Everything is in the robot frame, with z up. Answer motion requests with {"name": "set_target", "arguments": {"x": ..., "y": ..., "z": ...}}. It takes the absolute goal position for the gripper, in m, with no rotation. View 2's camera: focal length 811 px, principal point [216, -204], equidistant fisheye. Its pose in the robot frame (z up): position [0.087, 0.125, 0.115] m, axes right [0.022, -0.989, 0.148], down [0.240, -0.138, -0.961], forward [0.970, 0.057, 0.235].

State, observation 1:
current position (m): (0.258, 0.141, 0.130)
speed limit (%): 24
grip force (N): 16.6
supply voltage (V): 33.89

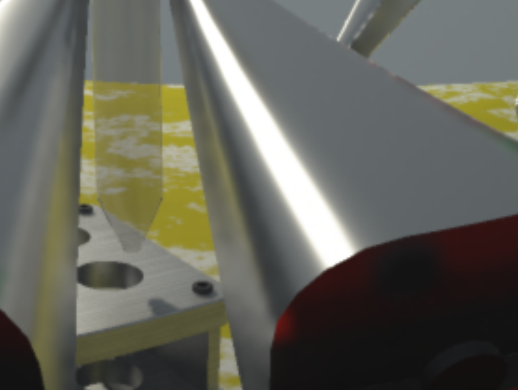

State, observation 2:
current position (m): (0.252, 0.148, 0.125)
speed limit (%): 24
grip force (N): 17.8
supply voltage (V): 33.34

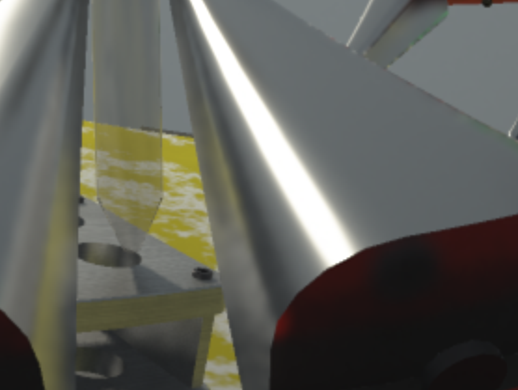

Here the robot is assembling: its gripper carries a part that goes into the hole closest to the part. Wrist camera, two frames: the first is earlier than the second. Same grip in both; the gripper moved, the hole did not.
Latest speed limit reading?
24%
